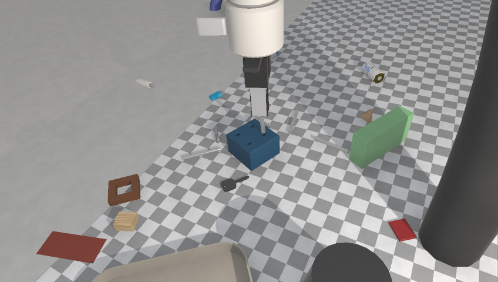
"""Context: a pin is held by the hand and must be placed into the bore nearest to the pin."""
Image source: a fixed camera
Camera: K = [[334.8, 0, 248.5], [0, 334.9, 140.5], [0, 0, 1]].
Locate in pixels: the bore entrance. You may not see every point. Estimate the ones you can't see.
[263, 134]
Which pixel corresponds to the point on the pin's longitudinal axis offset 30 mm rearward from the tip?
[261, 119]
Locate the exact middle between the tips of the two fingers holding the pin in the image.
[260, 112]
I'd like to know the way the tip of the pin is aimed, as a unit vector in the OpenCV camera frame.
[0.11, 0.62, 0.78]
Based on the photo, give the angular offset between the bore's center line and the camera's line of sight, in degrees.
49°
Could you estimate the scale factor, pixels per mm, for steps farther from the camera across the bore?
0.4
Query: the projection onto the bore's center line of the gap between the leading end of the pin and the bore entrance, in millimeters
3.0 mm
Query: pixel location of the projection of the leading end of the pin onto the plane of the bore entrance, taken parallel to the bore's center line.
[263, 133]
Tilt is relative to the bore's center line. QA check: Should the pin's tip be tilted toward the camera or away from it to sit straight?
The tip should be tilted 10° toward the camera.
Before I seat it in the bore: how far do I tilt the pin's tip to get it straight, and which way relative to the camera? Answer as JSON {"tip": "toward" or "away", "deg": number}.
{"tip": "toward", "deg": 10}
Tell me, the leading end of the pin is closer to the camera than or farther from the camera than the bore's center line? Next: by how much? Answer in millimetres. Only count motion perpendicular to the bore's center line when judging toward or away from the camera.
Unclear from this view: probably between 1.0 mm farther and 12.0 mm farther. I'd look again from closer, or from another side.
